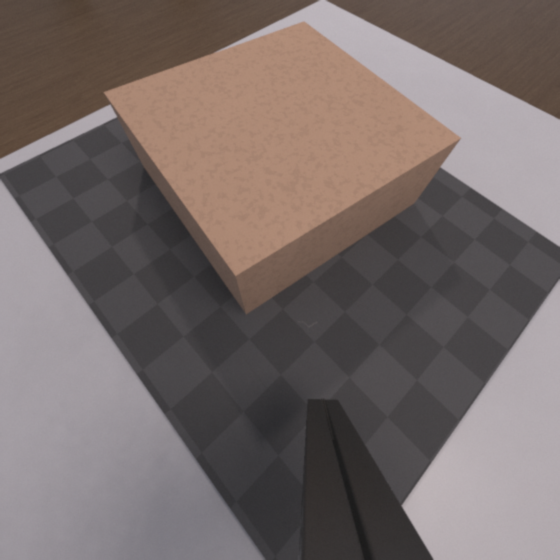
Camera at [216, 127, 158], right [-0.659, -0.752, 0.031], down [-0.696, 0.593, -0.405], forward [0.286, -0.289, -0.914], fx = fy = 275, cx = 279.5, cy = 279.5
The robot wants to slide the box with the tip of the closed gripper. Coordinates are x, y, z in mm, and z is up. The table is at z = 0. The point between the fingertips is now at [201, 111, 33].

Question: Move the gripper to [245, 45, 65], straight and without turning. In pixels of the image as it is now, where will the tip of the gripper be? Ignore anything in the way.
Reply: [372, 207]

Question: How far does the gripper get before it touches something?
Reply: All the way

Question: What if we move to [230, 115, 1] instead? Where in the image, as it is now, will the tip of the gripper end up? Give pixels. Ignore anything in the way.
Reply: [268, 364]

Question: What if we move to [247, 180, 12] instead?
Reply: [138, 430]
